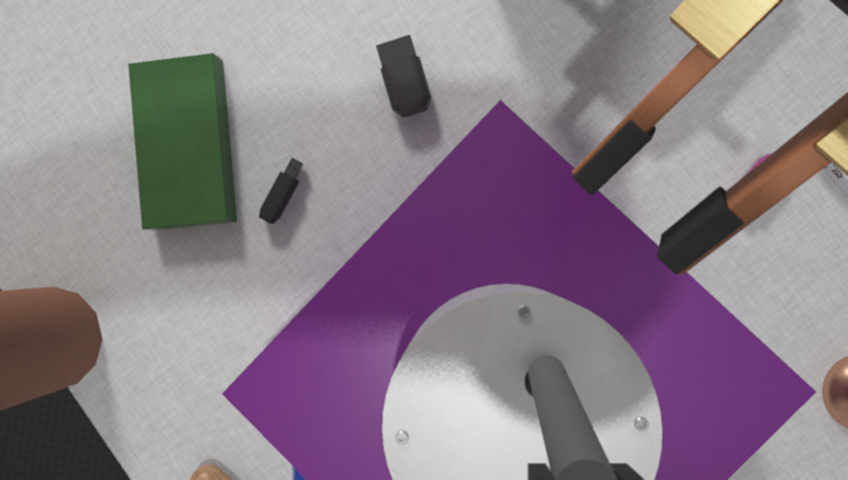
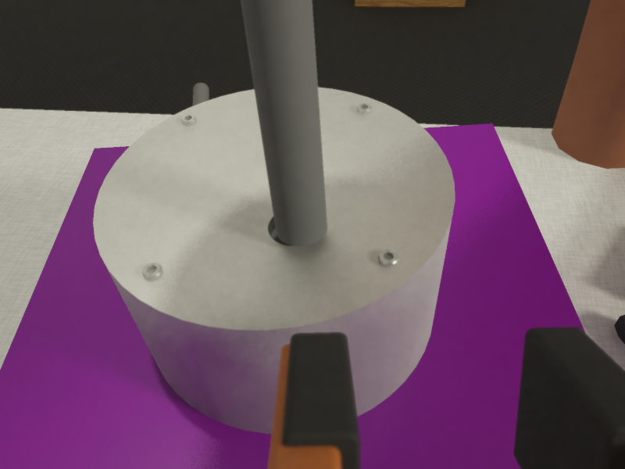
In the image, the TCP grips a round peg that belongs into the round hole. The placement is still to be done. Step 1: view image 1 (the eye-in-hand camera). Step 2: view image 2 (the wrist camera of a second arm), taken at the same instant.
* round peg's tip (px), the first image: x=546, y=373
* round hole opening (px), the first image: x=543, y=382
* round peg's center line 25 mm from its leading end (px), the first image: x=554, y=394
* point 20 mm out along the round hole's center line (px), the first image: x=552, y=395
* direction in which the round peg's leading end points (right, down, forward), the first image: [0.13, -0.06, 0.99]
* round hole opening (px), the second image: x=294, y=226
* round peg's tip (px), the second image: x=301, y=228
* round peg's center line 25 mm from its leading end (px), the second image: x=292, y=149
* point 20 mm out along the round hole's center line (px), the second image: x=287, y=170
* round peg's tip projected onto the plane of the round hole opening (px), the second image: x=302, y=234
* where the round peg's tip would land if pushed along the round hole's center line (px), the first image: x=545, y=371

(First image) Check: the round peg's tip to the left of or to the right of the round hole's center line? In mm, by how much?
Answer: 0.9 mm right

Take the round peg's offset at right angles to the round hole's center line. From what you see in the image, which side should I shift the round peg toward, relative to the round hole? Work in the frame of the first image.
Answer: The left

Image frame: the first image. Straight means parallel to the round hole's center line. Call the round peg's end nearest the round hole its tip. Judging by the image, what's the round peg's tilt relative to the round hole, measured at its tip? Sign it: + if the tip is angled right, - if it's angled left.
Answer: 3°

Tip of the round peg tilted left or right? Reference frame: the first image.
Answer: Right

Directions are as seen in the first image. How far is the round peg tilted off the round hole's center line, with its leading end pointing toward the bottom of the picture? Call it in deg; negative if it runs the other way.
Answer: -4

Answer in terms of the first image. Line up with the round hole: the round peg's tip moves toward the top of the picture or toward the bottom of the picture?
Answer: down

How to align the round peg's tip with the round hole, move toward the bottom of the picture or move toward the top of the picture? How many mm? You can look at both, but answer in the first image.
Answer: 4.0 mm down
